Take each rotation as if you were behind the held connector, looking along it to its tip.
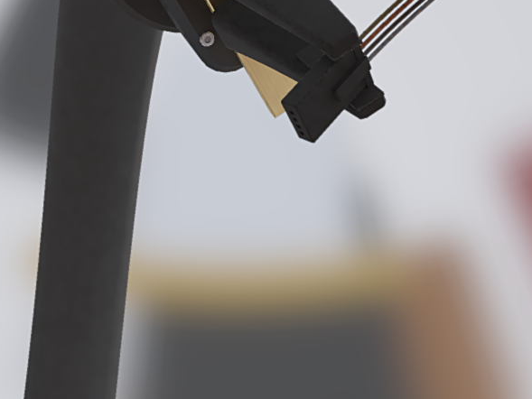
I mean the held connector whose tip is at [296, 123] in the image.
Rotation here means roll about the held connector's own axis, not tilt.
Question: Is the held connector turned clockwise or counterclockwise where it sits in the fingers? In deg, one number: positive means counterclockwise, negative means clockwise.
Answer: 5
